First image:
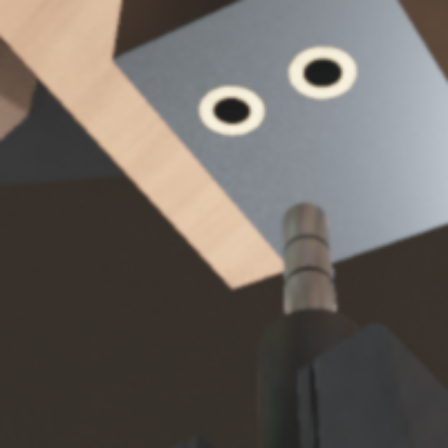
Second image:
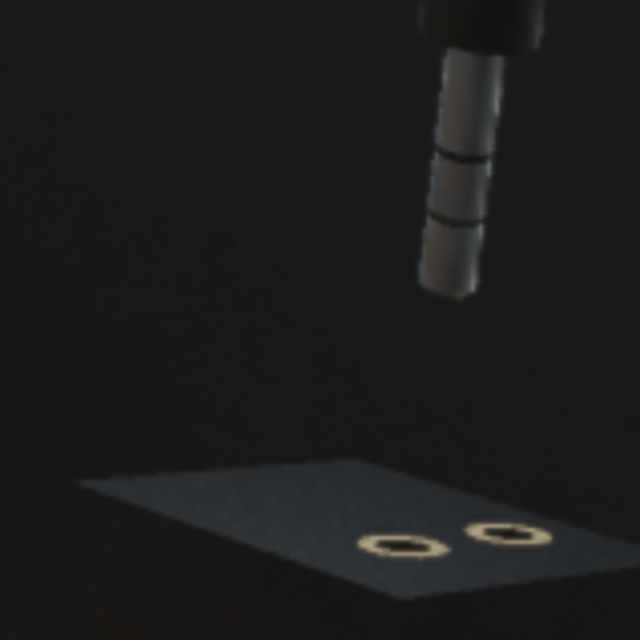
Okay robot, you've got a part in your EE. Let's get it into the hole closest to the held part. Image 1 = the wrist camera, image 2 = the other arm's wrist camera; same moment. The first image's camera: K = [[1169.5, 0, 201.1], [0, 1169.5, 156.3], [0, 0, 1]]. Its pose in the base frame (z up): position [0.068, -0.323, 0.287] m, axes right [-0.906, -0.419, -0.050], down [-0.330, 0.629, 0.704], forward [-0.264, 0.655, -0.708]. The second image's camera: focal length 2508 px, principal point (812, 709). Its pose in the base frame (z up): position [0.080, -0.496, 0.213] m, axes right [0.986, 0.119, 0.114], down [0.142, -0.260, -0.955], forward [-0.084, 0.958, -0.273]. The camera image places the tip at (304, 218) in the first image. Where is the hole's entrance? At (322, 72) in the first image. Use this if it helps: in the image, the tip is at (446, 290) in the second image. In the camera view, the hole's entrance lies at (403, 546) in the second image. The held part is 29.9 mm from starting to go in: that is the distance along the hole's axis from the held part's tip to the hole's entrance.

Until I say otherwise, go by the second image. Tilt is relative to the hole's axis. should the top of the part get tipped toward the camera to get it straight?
no
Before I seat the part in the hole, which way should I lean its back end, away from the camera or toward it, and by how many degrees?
Away from the camera, by 16 degrees.
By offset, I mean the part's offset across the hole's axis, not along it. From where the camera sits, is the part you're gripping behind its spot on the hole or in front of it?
Behind
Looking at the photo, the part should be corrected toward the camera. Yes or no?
Yes
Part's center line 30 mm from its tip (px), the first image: (313, 352)
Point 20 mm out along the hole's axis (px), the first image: (325, 162)
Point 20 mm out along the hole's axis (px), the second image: (415, 377)
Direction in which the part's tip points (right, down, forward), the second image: [-0.19, 0.84, 0.51]
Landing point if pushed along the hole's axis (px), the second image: (427, 544)
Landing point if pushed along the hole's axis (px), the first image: (302, 79)
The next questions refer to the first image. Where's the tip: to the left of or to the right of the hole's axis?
Left
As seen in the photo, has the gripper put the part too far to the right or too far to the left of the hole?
It has put it too far to the left.
